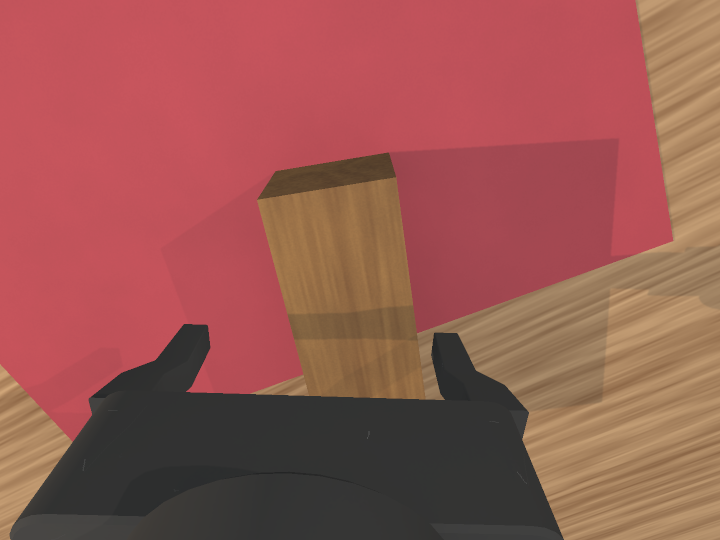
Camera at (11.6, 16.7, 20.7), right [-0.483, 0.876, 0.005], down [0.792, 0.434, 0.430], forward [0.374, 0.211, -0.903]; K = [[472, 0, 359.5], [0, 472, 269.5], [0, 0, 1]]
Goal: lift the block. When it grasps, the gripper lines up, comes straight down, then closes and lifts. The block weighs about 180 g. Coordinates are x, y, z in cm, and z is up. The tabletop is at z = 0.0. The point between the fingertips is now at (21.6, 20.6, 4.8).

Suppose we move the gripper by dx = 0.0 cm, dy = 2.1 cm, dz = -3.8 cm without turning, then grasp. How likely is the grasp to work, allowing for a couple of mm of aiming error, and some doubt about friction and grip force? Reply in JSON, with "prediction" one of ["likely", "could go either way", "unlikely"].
{"prediction": "likely"}
